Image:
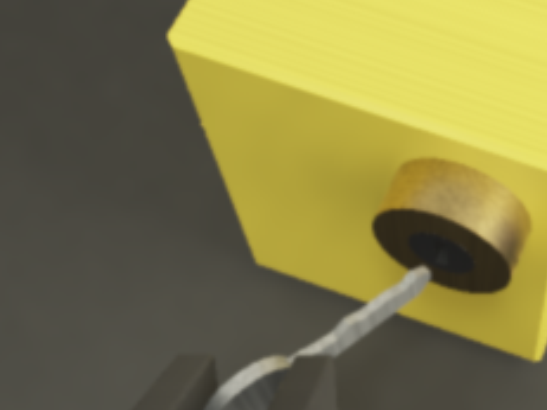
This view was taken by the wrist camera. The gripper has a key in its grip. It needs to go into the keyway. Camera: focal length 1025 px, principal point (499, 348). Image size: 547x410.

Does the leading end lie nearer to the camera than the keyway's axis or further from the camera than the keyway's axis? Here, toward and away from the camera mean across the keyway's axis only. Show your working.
Leading end at (427, 272), keyway at (441, 253)
Gap along the axis ≈ 7.1 mm
Pushed straight in, it lands at (440, 241)
Its miss has a component of 10.1 px nearer to the camera
Scale that way ≈ 2.21 px/mm
Offset = 10.1 / 2.21 = 4.6 mm
So: nearer
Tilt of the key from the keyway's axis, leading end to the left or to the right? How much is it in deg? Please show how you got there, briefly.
Leading end at (427, 272)
30 mm back along its center line: (301, 364)
If it were straight, that would be at (366, 408)
The difference has a component of 77.7 px to the left
At about 5.45 px/mm, that's 77.7 / 5.45 = 14.3 mm
Its tail end leans asin(14.3 / 30) = 28° that way, so its leading end points to the right
So: right, 28°
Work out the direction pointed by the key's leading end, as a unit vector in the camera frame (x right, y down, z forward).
[0.76, -0.59, 0.27]
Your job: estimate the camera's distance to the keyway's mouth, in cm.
20.8 cm
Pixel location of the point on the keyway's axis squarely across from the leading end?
(428, 283)
